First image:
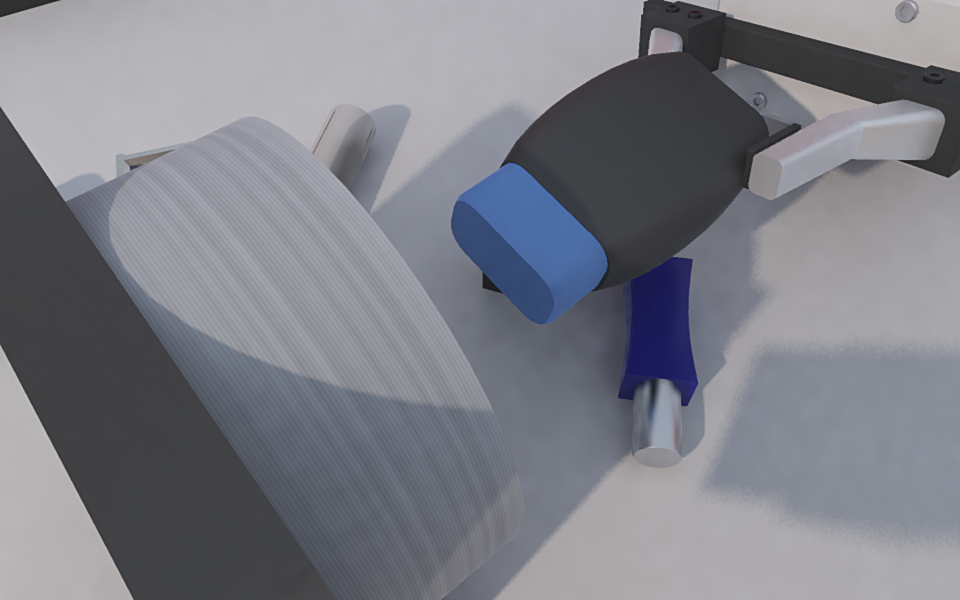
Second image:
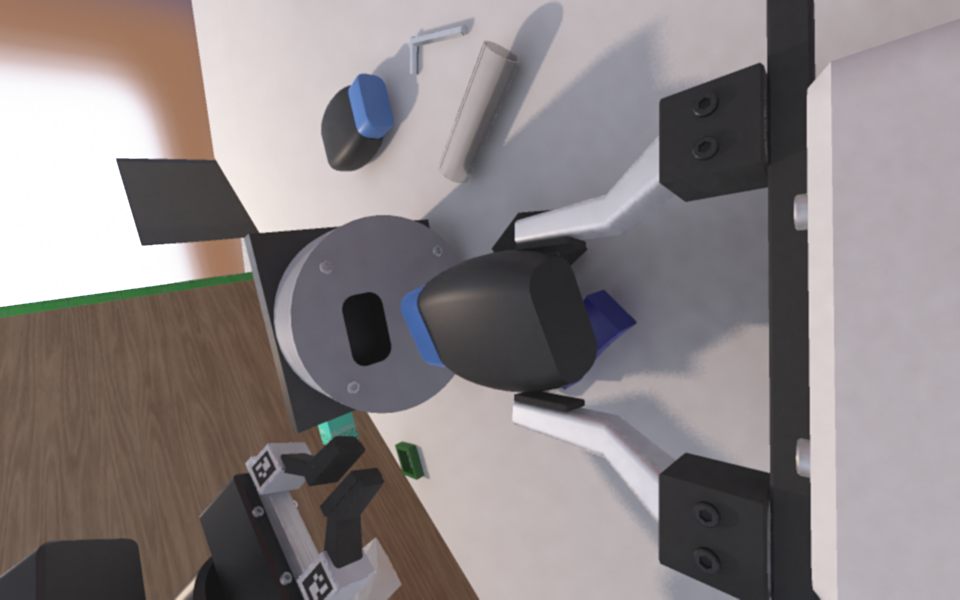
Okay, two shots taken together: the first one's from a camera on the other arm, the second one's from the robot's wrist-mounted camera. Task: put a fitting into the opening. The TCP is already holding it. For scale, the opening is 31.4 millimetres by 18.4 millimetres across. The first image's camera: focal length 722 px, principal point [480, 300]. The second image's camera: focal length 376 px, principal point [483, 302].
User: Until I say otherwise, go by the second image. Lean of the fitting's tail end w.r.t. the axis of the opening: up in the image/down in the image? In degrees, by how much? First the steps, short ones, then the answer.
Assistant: Leading end at [428, 325]
50 mm back along its center line: [516, 321]
If it were straight, that would be at [519, 329]
The difference has a component of 7.6 px up in the image
At about 3.43 px/mm, that's 7.6 / 3.43 = 2.2 mm
Its tail end leans asin(2.2 / 50) = 3° that way, so its leading end points down in the image
So: 3 degrees up

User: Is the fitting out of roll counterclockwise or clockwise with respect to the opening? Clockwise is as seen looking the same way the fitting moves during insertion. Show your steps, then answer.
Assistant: Across its leading end, its midline runs from [413, 291] to [442, 357]
Matched to the opening, that would run from [420, 289] to [436, 360]
So it's rolled about 13° counterclockwise
So: counterclockwise

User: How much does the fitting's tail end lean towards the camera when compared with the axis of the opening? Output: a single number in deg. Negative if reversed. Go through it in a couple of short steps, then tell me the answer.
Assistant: If it were straight, the fitting would be seen about 32° from end-on
It's seen about 31° from end-on
Its tail end leans 32 - 31 = 1° closer to the camera, so its leading end points farther from the camera
So: +1

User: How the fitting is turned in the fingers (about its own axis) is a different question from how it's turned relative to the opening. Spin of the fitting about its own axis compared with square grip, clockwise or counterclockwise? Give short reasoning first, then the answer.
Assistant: Across its leading end, its midline runs from [413, 291] to [442, 357]
Square in the fingers, that would run from [428, 288] to [429, 362]
So it's rolled about 26° counterclockwise
So: counterclockwise

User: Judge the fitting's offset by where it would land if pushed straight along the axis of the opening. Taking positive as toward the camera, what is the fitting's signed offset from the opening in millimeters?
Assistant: -12.1 mm

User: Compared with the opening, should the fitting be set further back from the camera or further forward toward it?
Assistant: Further forward

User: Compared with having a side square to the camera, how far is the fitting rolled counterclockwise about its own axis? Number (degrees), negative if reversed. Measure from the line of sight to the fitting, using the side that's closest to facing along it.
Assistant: +25

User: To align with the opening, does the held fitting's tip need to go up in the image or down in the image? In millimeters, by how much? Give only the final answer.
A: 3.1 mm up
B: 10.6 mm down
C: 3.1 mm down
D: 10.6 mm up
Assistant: C
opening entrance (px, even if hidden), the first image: [364, 302]
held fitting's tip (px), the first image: [499, 263]
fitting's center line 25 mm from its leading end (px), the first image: [585, 201]
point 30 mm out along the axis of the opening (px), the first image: [498, 218]
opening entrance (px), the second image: [367, 328]
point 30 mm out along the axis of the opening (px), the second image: [400, 331]
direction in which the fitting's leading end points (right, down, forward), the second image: [-0.63, 0.07, 0.78]
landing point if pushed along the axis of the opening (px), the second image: [393, 323]
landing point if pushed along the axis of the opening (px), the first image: [375, 345]
